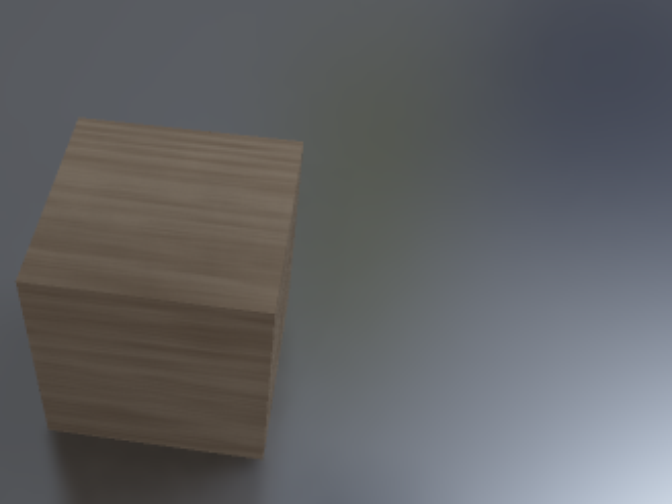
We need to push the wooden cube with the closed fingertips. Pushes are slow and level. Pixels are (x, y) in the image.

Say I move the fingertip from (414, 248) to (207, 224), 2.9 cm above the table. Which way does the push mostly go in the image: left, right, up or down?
left

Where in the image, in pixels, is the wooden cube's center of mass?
(171, 290)

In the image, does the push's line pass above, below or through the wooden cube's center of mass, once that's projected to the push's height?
Above it

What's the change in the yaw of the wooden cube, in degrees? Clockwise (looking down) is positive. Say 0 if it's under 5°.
-27
